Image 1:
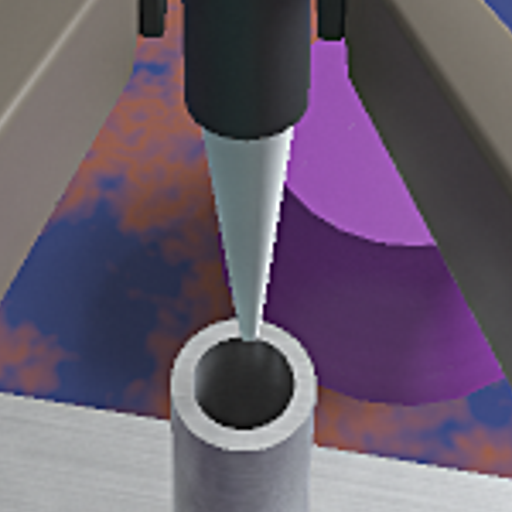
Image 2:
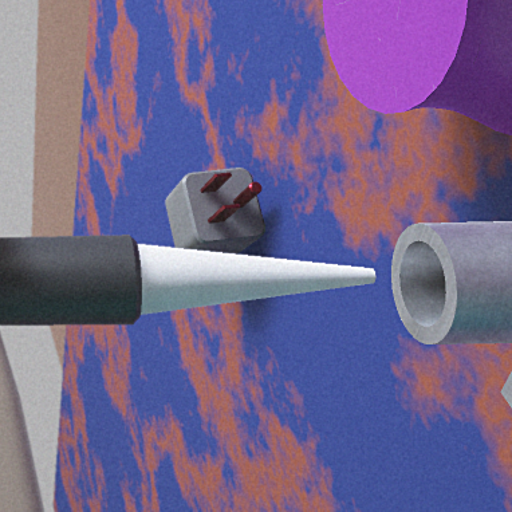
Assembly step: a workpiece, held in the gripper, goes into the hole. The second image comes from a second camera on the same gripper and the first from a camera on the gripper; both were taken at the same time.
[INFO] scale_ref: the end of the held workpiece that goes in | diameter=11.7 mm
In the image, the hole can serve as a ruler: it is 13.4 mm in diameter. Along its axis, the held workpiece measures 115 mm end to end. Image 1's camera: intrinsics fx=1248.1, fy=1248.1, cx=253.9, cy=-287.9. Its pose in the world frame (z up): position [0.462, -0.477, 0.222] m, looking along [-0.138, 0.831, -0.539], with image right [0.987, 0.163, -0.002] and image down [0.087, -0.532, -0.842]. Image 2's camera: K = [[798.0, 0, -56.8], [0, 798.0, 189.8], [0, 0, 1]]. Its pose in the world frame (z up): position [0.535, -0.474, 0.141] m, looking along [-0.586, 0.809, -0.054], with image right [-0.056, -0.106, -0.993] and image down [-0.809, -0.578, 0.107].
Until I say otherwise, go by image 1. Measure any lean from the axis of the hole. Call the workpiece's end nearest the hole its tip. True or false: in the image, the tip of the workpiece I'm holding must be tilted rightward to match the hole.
False

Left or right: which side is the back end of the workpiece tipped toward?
Left

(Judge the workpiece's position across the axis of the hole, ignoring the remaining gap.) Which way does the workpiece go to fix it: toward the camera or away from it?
Toward the camera, 2 mm.

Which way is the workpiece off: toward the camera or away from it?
Away from the camera, 2 mm.

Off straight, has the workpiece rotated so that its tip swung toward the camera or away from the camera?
Toward the camera

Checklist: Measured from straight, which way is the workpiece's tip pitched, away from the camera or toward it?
The tip is pitched 3° toward the camera.
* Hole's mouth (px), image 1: (243, 381)
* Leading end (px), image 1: (249, 334)
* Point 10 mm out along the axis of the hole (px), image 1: (244, 328)
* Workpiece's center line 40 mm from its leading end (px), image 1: (247, 81)
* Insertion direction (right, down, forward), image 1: [-0.02, 0.91, 0.42]
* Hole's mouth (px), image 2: (421, 283)
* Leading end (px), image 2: (372, 275)
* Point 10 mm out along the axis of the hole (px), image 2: (356, 284)
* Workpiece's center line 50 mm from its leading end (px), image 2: (56, 280)
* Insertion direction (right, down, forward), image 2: [1.00, -0.03, -0.06]
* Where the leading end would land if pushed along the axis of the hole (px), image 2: (417, 274)
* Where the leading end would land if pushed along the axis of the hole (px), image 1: (248, 371)
